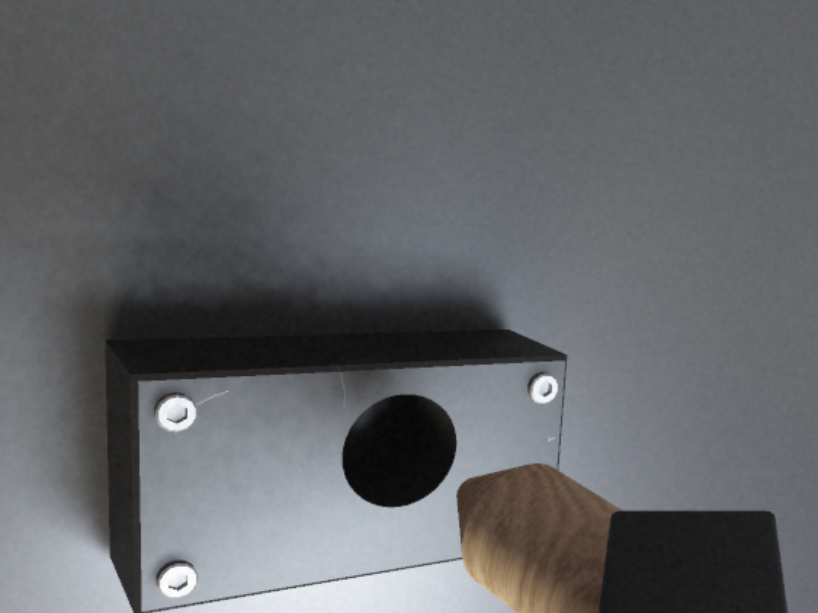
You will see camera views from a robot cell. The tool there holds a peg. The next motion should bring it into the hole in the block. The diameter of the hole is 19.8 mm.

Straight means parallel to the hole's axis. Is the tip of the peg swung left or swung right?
It's swung left.

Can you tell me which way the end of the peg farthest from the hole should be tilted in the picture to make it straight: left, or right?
Left

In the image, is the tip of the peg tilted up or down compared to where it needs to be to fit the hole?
up

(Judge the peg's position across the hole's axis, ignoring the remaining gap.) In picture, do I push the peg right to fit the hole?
No

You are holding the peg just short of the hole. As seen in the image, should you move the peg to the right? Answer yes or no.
No
